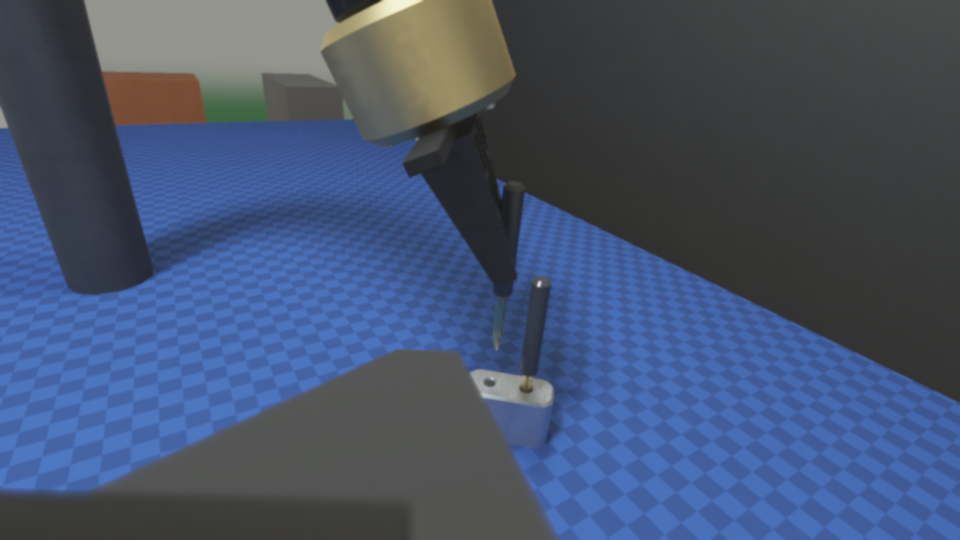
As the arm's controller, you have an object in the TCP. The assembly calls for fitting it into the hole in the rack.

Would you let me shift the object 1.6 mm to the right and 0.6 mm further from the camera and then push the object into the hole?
No. That move goes the wrong way. Tilt the object's tail end 2° further from the camera, pivoting on its leading end. Shift the object 1.6 mm to the left and 0.6 mm further from the camera. Then push it straight in.
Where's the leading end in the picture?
(496,349)
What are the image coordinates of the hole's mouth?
(490,382)
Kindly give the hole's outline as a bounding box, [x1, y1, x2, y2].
[484, 378, 496, 386]
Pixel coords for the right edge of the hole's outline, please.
(495,382)
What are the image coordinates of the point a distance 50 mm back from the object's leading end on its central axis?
(504,274)
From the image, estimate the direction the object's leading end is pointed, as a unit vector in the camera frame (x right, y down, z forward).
[-0.07, 0.87, 0.49]
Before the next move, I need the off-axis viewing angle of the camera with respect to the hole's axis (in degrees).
50°
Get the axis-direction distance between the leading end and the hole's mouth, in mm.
24.3 mm
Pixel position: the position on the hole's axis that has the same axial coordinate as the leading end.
(493,348)
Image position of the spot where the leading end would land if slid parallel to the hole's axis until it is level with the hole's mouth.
(492,383)
